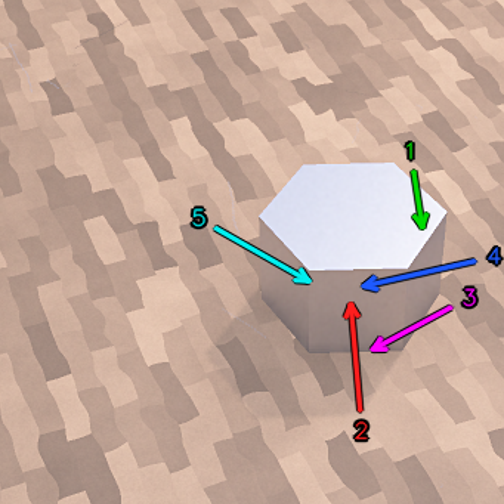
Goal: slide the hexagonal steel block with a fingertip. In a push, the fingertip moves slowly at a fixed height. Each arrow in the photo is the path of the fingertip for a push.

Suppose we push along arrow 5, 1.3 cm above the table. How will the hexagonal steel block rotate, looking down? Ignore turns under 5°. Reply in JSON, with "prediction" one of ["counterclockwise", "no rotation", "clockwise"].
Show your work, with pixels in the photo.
The push goes from (216, 228) to (308, 280).
In the photo, it goes mostly right.
The center of mass is at (352, 256). Projected to the push's height, it's at (351, 273).
The push's line passes below the center of mass.
Pushing right, below the center of mass, turns it counterclockwise.
Answer: {"prediction": "counterclockwise"}
